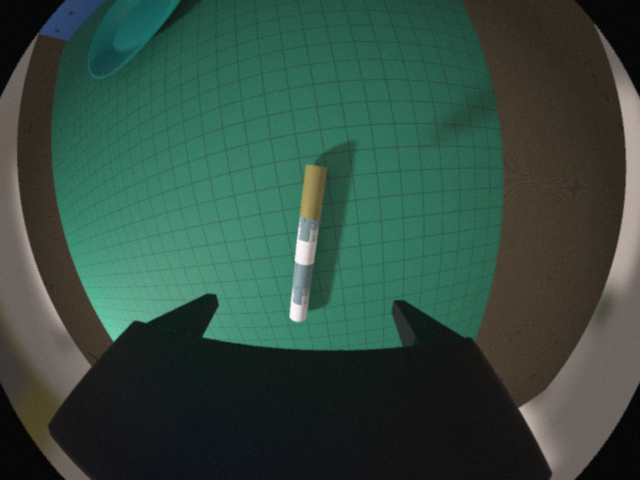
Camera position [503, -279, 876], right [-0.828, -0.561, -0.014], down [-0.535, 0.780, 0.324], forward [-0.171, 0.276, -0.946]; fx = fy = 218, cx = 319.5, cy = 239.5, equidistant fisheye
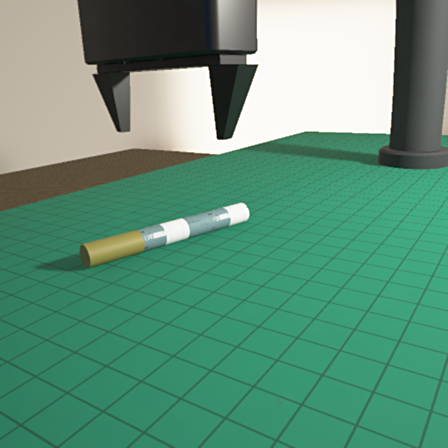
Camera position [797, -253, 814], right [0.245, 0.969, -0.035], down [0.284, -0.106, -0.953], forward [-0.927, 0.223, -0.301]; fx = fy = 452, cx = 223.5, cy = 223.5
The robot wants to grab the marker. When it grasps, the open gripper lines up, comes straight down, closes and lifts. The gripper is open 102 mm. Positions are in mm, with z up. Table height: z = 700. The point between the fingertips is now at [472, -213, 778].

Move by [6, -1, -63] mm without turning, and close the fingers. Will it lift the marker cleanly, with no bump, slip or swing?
No

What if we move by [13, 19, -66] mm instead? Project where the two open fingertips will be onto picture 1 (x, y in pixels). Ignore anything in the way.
[228, 264] and [344, 268]

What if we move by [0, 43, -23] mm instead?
[212, 318] and [343, 327]

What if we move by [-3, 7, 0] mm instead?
[218, 309] and [387, 316]

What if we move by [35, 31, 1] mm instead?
[163, 300] and [310, 317]
